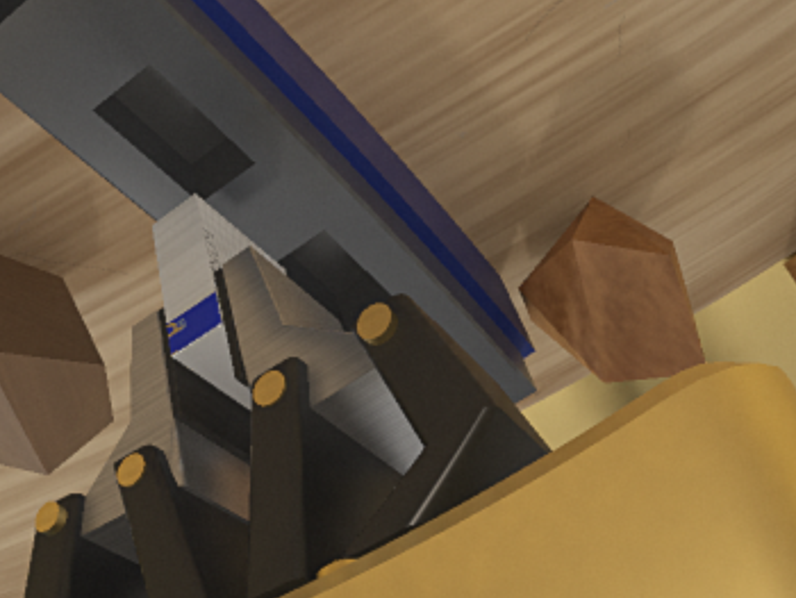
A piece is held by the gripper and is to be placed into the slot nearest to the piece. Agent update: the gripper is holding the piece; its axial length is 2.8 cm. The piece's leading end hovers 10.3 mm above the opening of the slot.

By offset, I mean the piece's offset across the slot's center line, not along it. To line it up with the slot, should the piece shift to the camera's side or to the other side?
the camera's side
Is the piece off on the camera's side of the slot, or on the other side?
the other side
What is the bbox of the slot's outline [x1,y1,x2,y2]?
[91, 63, 255, 203]
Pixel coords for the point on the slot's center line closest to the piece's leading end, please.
[184, 177]
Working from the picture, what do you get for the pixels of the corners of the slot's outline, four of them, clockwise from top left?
[91, 110], [149, 63], [255, 163], [199, 203]
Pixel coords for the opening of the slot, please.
[176, 137]
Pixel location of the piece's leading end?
[220, 248]
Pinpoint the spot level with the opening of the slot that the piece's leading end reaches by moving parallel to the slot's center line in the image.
[211, 207]
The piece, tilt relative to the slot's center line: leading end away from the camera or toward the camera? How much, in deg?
0 degrees
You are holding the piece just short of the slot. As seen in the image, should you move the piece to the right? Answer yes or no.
No
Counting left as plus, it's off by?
-3.1 mm
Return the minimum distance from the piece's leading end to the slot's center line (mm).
16.3 mm
